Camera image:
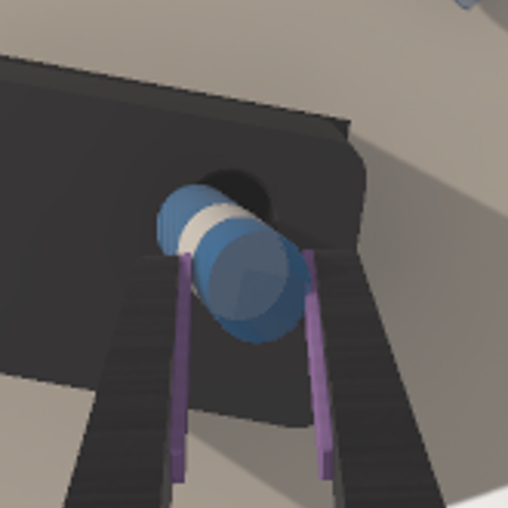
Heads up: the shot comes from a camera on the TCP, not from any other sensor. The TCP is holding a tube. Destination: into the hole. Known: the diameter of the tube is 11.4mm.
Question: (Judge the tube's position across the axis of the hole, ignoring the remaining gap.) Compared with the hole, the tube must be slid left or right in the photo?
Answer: Right

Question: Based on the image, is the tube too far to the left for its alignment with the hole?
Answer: Yes

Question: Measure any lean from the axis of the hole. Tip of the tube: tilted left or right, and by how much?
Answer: Left by 12°
